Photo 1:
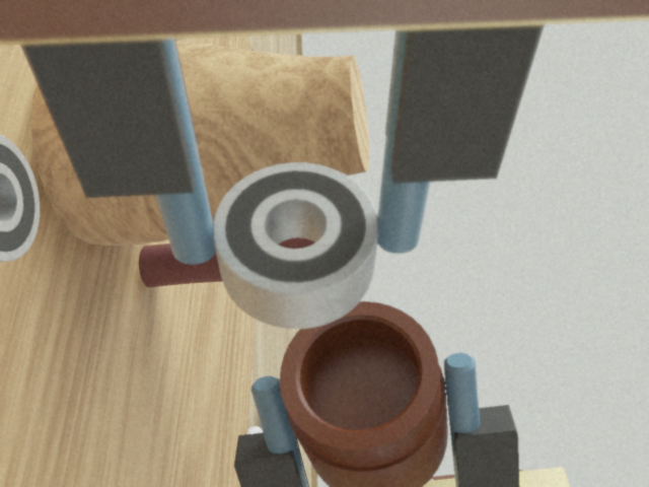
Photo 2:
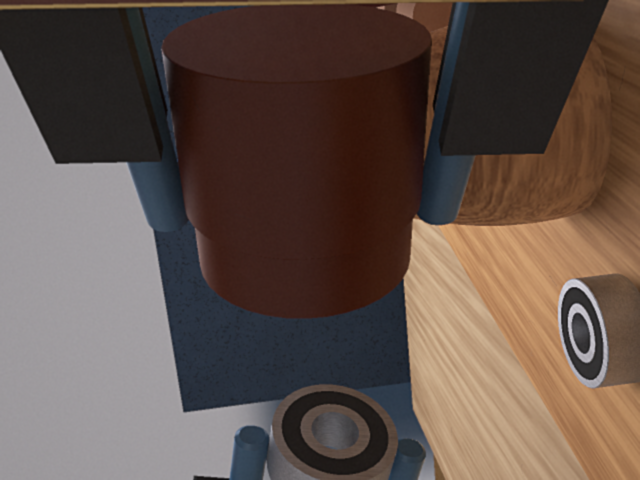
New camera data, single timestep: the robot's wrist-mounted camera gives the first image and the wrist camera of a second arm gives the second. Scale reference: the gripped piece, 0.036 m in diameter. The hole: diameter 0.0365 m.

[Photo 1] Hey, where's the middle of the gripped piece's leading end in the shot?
[297, 261]
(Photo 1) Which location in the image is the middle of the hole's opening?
[358, 370]
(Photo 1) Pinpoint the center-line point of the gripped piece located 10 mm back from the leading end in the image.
[296, 235]
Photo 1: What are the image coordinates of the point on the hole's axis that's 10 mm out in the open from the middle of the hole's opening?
[353, 356]
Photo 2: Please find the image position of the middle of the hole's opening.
[305, 252]
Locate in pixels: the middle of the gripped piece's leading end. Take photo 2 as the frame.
[335, 430]
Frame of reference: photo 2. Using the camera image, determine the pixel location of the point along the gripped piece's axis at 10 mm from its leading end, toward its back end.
[329, 454]
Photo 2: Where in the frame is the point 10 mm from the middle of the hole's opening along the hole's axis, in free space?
[306, 286]
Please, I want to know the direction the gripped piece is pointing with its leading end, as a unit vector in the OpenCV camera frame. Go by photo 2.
[0.15, -0.84, -0.53]
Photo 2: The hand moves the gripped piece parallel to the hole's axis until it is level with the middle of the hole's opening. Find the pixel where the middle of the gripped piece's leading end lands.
[333, 250]
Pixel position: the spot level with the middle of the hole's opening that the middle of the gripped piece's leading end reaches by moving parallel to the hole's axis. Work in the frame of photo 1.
[336, 372]
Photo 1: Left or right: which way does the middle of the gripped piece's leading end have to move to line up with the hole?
Right
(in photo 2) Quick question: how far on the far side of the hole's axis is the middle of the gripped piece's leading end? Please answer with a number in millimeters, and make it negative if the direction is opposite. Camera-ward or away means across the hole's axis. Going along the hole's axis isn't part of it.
0
